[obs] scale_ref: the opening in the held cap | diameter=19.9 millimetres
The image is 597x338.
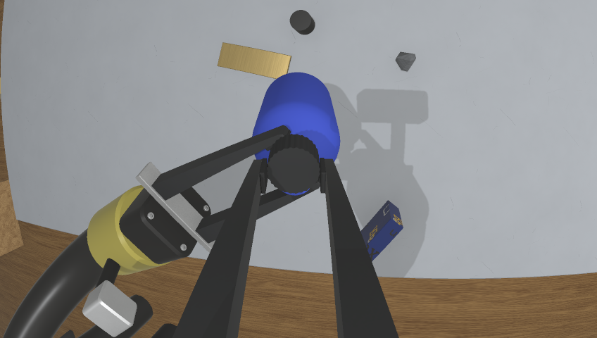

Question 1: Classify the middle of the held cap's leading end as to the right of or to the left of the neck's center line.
left

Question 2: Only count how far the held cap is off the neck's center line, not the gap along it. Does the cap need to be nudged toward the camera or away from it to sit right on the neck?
Away from it

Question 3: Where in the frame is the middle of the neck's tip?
(294, 180)

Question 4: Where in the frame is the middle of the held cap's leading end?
(293, 156)

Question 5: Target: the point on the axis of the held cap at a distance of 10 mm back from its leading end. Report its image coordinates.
(293, 166)

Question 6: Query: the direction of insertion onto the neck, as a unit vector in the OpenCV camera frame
[0.01, -0.50, 0.87]

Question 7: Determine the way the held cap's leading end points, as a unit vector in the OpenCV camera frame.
[0.01, -0.50, 0.87]

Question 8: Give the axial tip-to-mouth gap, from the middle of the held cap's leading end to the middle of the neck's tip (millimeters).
0.9 mm

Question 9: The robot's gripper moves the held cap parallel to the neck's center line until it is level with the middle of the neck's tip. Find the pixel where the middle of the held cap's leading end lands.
(294, 155)
